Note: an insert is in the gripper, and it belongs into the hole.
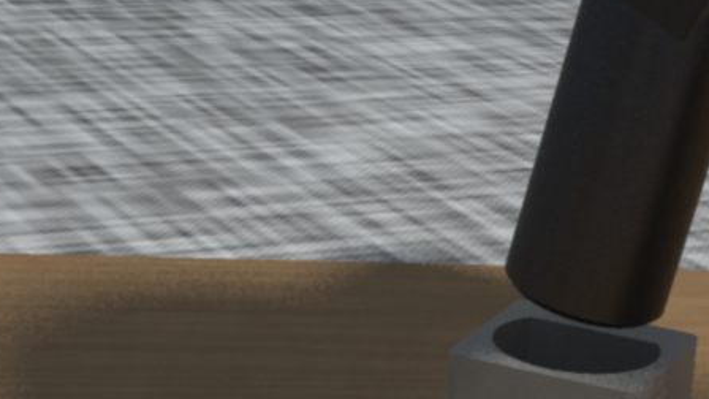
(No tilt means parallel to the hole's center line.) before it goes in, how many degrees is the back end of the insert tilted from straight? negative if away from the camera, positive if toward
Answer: +3°

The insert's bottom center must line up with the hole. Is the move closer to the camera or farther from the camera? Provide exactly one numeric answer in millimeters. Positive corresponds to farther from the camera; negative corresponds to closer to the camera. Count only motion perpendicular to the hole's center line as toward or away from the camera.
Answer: 0.1

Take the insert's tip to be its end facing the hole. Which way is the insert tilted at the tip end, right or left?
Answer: Left

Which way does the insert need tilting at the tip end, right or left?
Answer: Right

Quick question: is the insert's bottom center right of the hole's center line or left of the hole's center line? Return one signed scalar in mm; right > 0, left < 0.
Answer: 0.2

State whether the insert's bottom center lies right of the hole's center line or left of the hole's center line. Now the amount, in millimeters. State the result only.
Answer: right, 0.2 mm
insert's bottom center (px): (582, 294)
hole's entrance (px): (576, 343)
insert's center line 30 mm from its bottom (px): (644, 90)
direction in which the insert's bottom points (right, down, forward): [-0.28, 0.91, 0.31]
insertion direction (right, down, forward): [-0.10, 0.96, 0.27]
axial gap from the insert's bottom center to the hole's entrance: 7.1 mm
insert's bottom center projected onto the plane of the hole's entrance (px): (577, 344)
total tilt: 11°
